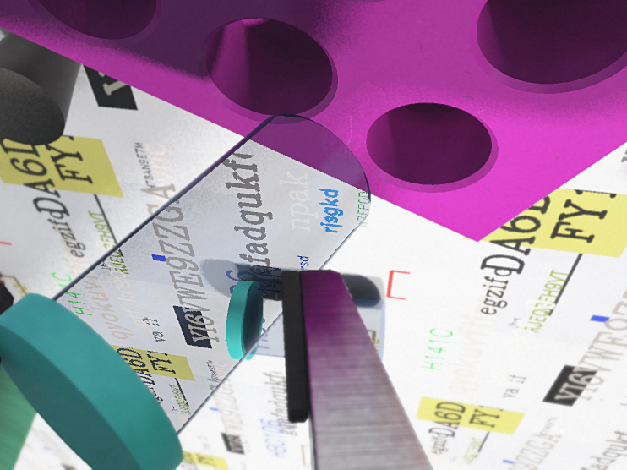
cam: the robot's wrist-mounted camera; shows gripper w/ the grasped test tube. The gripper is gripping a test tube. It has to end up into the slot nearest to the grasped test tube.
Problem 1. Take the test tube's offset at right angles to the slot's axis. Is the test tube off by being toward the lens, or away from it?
Toward the lens, 2 mm.
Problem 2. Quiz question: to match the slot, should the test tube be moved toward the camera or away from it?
Away from it
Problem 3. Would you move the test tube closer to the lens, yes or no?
No
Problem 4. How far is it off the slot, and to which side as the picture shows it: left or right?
12 mm to the right
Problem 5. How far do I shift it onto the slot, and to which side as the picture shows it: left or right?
12 mm to the left
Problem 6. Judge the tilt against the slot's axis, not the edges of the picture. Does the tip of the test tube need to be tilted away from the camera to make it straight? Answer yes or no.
no
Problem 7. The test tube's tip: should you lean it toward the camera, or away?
toward
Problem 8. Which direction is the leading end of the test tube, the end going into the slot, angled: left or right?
right
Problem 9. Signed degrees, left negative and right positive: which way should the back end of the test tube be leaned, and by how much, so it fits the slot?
+27°
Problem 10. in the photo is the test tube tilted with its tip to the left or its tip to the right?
right
